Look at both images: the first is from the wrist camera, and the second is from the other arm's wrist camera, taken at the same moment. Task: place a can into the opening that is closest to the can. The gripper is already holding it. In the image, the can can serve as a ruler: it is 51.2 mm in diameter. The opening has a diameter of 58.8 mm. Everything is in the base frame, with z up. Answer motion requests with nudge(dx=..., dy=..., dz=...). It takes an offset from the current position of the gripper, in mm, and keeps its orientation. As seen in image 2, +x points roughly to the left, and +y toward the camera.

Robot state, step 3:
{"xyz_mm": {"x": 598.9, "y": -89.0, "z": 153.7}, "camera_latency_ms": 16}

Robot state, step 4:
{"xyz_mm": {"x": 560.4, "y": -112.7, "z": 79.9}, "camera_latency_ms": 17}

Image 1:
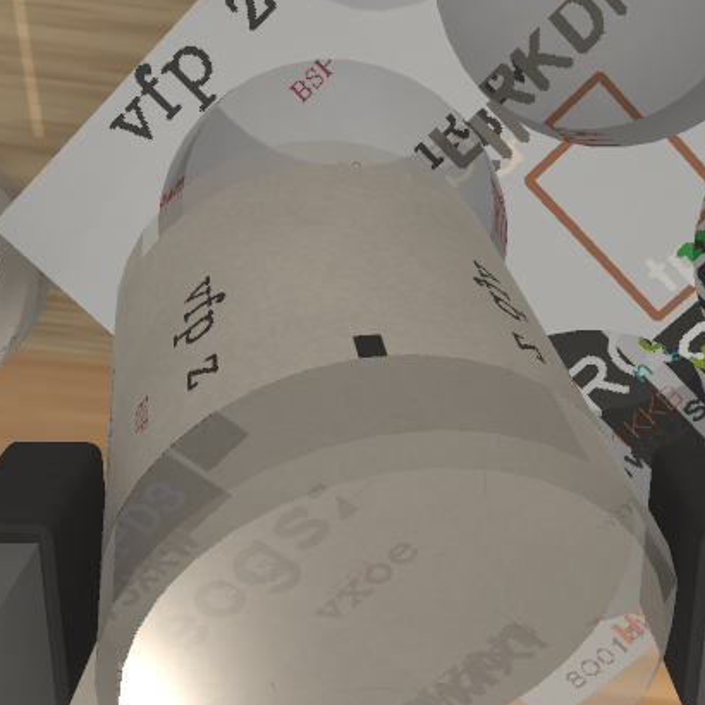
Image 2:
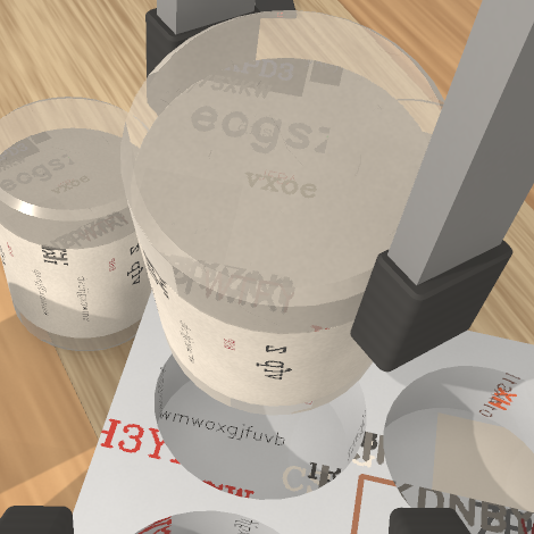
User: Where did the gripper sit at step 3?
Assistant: {"x": 598.9, "y": -89.0, "z": 153.7}

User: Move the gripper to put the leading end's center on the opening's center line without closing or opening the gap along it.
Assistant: nudge(dx=-1.8, dy=0.3, dz=0.0)

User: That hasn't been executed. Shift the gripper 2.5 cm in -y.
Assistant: nudge(dx=0.0, dy=-25.0, dz=0.0)
